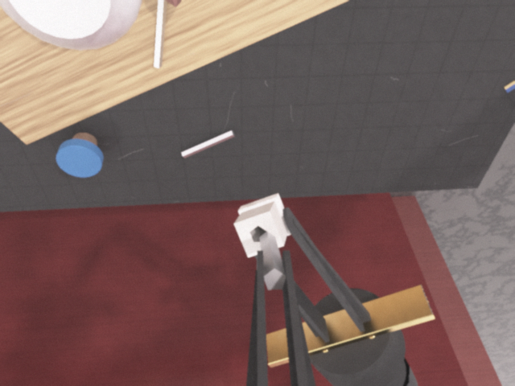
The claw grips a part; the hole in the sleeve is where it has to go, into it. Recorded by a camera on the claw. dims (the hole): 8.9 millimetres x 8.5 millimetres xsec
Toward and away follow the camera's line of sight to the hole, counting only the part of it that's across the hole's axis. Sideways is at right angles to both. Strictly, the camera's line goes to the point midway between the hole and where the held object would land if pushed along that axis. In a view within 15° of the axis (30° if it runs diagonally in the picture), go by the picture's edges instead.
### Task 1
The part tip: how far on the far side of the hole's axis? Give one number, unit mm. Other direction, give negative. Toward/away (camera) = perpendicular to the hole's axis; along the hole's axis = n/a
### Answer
0.0

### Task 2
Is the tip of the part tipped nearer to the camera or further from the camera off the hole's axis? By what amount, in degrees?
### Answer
11.2° further

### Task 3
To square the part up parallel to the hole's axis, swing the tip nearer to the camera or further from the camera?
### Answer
Nearer

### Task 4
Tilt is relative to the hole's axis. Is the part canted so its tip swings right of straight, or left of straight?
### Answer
Left

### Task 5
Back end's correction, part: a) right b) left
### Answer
b

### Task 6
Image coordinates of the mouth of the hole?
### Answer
(258, 234)

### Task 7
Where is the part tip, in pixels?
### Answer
(267, 239)

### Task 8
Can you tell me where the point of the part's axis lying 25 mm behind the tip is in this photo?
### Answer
(269, 251)

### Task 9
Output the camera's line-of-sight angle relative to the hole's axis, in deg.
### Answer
21.2

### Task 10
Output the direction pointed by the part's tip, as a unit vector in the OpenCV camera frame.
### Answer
[-0.02, -0.10, 0.99]

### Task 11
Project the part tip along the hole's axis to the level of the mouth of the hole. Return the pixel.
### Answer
(267, 238)
